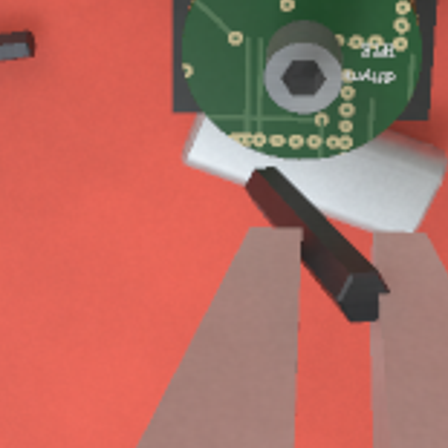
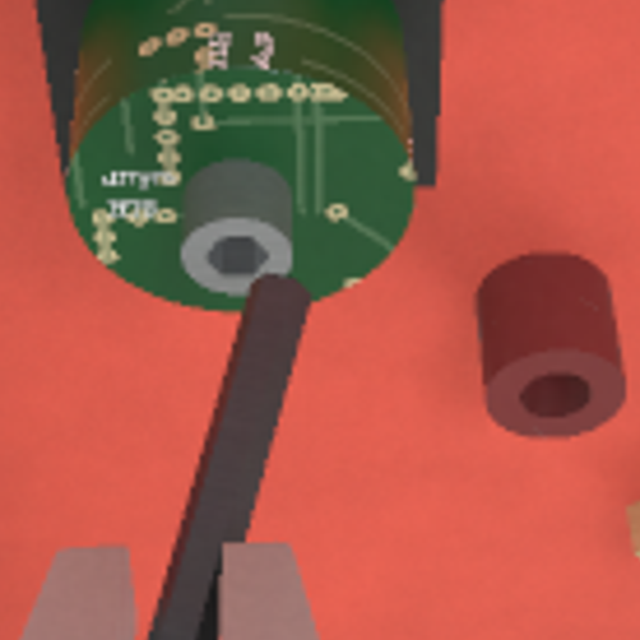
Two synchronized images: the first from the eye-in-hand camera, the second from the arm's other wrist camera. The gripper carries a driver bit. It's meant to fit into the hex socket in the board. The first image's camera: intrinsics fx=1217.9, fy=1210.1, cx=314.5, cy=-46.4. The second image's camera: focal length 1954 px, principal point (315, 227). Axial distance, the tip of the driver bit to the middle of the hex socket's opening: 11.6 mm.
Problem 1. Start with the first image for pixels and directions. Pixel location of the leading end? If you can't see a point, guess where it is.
(264, 185)
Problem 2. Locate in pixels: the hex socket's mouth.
(303, 78)
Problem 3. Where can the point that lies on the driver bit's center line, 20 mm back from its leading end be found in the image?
(307, 233)
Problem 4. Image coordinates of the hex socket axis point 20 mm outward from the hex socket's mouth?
(300, 155)
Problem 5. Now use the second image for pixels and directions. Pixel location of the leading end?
(282, 285)
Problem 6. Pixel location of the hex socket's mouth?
(237, 256)
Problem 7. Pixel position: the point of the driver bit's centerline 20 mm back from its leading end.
(218, 512)
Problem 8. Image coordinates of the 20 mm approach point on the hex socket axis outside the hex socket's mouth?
(235, 435)
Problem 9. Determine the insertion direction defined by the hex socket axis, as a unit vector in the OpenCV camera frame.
[-0.02, -0.72, 0.69]
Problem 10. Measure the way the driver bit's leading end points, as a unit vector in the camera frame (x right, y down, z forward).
[0.24, -0.86, 0.45]
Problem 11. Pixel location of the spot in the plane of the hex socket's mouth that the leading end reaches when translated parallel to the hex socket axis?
(281, 185)
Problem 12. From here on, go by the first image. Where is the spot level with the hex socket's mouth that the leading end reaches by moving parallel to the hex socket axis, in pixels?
(269, 139)
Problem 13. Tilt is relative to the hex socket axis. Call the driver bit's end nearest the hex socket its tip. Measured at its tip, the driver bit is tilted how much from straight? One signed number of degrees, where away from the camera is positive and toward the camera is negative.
+16.6°
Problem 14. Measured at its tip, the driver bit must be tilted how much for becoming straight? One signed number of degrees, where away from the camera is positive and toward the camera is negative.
-16.6°
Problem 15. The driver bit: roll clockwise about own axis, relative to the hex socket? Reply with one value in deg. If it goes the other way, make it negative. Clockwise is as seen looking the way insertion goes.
0.0
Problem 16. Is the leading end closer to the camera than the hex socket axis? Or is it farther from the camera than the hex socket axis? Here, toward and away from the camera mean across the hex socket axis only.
farther
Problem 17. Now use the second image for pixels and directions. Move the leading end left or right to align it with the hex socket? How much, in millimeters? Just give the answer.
3.9 mm left
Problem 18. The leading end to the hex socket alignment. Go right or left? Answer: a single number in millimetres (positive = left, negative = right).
3.9
